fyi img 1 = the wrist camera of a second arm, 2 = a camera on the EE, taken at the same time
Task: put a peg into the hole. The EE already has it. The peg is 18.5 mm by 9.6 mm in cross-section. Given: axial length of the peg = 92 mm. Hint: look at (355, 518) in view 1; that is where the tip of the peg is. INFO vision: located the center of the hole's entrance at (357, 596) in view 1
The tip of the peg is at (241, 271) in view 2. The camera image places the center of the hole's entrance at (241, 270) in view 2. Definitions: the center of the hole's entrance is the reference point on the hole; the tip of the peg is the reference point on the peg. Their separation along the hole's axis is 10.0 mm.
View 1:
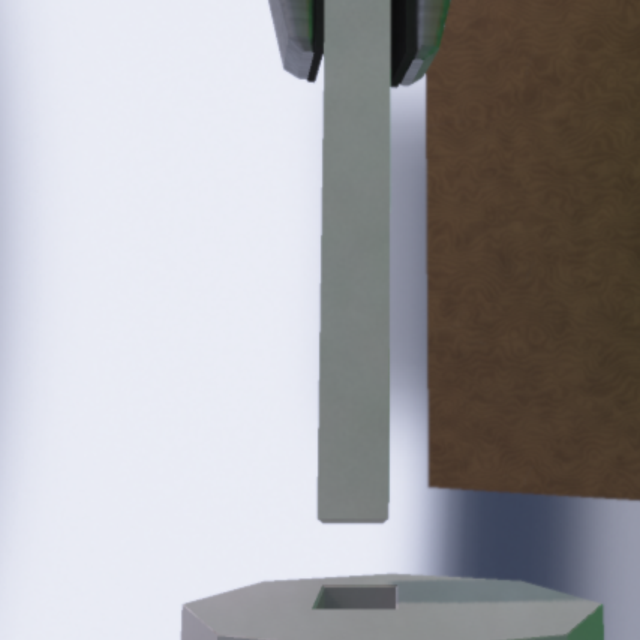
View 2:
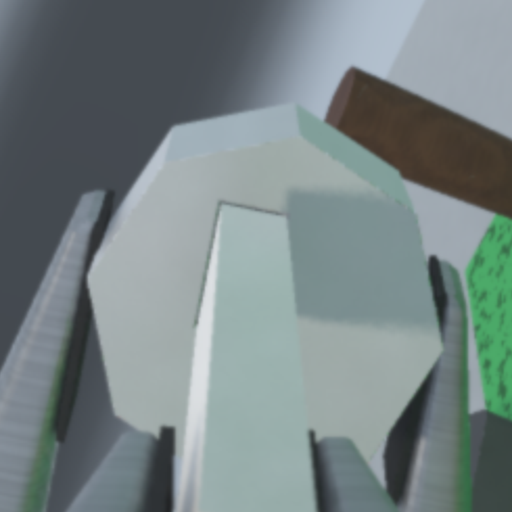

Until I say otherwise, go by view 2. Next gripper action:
Move the peg 3 mm further from the camera. Then push it straight in.
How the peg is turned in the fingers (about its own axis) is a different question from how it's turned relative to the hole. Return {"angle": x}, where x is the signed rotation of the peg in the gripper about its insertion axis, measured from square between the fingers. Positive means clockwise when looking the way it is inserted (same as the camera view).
{"angle": 10}
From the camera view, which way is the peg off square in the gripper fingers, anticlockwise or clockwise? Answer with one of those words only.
clockwise
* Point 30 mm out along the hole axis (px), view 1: (359, 375)
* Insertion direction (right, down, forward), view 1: [0.00, 0.98, -0.17]
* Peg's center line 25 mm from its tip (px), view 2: (240, 334)
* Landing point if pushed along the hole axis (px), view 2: (242, 250)
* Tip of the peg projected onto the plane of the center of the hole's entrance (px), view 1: (354, 592)
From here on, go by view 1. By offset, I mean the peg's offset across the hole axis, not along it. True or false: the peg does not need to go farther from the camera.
True
